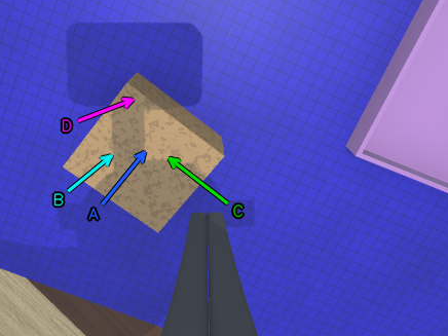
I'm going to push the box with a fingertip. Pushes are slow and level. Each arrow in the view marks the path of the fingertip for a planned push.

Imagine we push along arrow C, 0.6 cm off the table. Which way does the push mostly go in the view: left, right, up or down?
left

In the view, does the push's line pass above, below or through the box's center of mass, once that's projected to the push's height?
Through it

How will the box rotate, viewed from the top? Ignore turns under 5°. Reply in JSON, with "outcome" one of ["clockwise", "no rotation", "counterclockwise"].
{"outcome": "no rotation"}
